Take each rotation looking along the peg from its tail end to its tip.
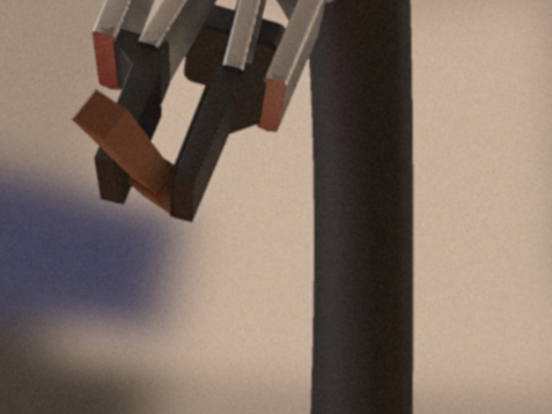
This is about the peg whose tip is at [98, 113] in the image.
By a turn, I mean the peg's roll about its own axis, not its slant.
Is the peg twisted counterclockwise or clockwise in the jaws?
counterclockwise
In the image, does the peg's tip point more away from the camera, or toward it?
toward
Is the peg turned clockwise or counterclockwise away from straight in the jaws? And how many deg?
counterclockwise, 20°
